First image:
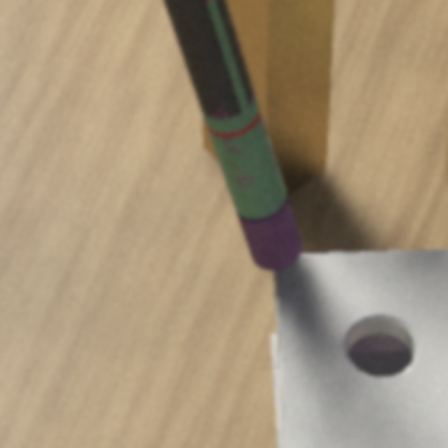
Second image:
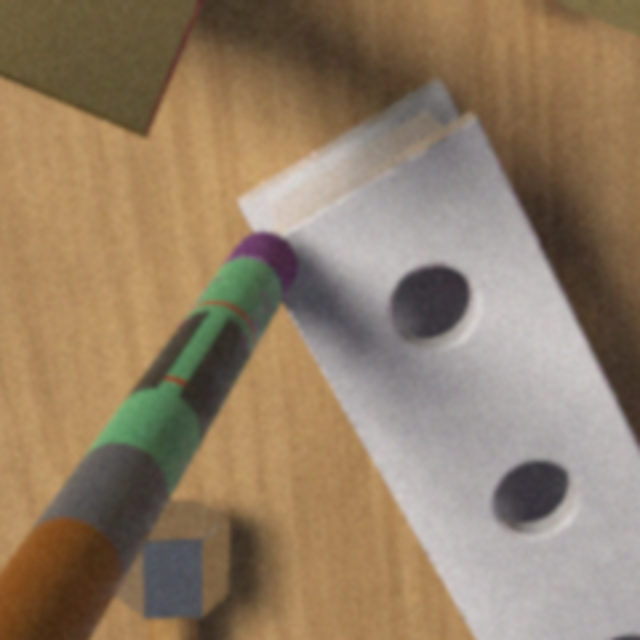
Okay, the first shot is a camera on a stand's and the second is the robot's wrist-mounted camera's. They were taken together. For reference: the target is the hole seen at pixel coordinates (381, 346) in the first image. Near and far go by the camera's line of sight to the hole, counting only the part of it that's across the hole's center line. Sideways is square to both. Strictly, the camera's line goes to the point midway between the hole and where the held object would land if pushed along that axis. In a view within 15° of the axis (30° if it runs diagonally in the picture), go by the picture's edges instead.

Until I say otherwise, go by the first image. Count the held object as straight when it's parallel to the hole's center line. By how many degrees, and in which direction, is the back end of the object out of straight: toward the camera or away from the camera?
6°, away from the camera

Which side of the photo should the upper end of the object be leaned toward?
The right.

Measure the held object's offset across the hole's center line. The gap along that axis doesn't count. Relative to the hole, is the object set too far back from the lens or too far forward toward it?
Too far back from the lens, 16 mm.

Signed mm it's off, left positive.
18 mm
